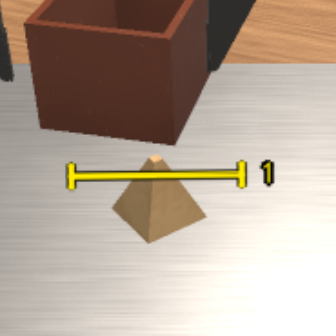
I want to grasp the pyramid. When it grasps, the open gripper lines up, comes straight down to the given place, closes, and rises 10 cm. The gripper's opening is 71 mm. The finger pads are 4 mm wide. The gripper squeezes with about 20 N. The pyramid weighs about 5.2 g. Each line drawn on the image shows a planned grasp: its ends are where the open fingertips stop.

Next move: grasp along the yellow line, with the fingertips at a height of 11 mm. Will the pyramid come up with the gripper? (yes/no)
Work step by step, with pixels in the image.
Open fingertips: (71, 176) and (241, 174)
Way in: clear.
The fingers overlap it by 6 mm from their tips.
They meet a corner or a slope.
That's too steep for friction to hold.
Answer: no
